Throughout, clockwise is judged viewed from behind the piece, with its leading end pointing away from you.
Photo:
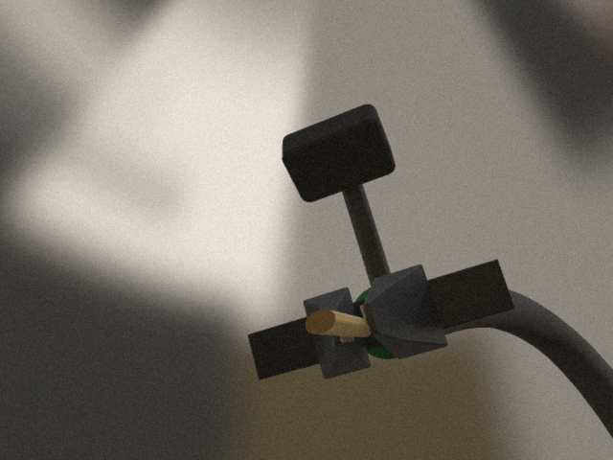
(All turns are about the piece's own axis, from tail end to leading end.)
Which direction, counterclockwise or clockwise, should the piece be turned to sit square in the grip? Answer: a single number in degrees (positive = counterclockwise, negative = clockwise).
9
